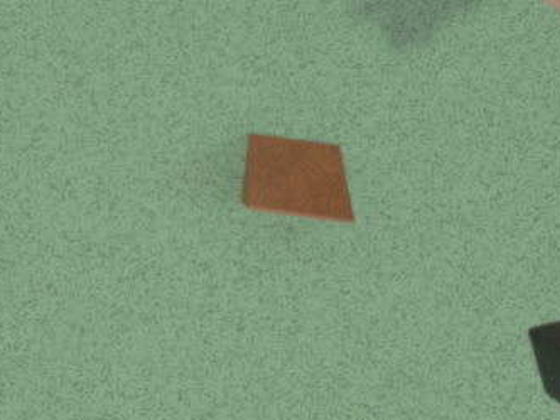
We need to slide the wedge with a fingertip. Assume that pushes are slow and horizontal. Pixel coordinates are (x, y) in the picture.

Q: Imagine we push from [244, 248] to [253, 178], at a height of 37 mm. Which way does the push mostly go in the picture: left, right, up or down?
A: up

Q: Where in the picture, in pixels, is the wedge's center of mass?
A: [293, 185]

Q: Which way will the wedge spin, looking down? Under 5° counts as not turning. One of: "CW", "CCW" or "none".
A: CW
